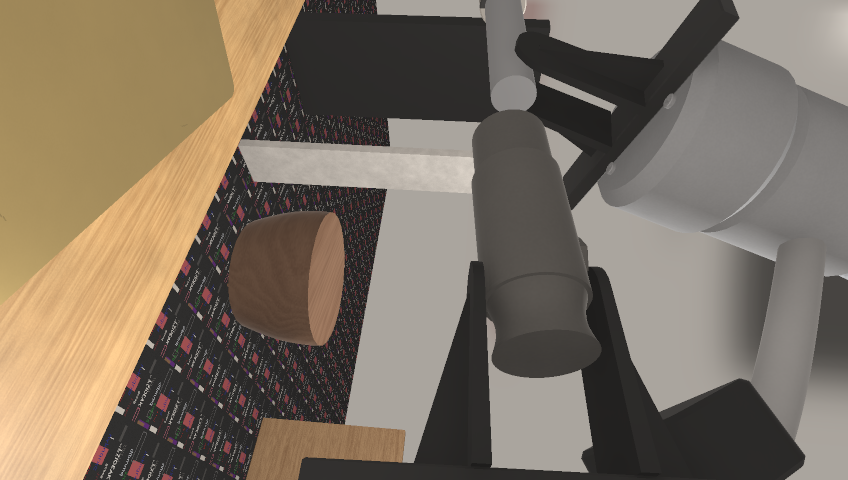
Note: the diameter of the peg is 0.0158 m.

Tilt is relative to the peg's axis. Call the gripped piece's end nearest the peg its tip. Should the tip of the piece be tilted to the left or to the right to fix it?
The tip should be tilted to the right.
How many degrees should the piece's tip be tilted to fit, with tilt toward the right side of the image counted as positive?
3°
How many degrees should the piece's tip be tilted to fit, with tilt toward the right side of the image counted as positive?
3°
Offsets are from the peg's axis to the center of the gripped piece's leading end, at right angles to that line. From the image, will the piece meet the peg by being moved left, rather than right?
No
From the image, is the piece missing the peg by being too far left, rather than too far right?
Yes
